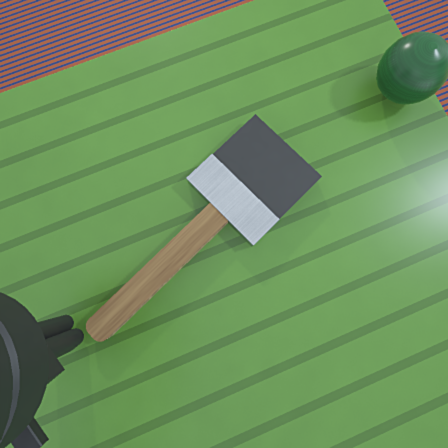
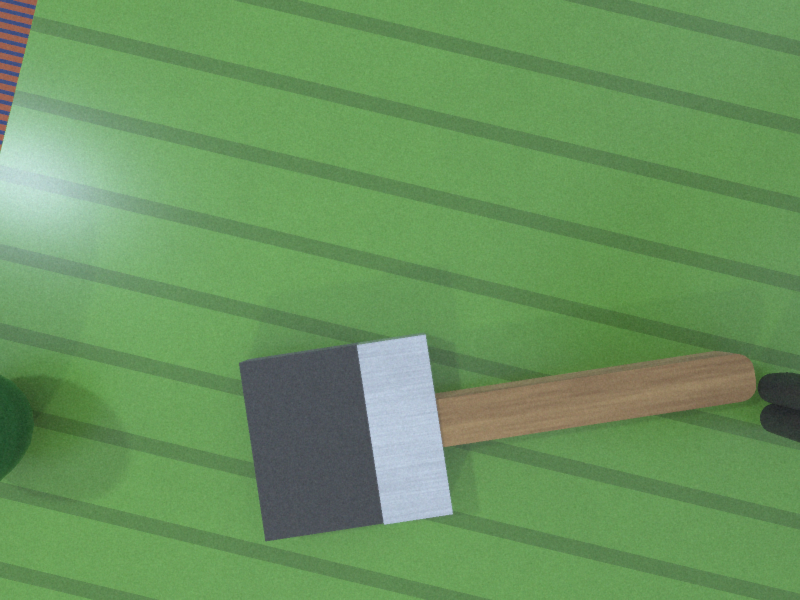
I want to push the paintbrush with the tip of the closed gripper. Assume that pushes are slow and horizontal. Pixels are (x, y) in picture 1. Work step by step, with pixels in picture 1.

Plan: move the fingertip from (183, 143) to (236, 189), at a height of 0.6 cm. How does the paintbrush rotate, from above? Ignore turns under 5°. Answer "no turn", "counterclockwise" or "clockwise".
Center of mass: (221, 210)
Looking along the push, its line passes 1.9 cm left of the center of mass.
Pushing on the left turns it clockwise.
Answer: clockwise
